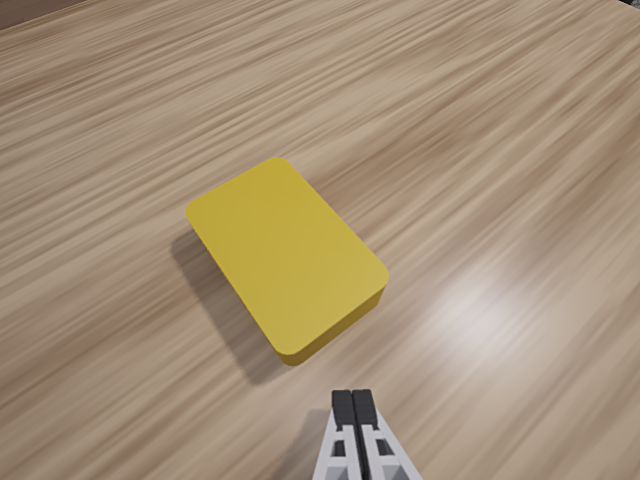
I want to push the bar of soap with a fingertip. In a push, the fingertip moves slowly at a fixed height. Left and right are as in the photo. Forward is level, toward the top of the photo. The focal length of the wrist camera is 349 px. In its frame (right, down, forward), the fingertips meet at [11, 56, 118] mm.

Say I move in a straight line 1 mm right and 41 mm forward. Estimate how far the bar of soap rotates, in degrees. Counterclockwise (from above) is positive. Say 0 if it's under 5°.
14

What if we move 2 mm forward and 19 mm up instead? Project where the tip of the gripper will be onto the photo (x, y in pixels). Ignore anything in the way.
[355, 392]

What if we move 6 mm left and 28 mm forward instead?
[331, 322]
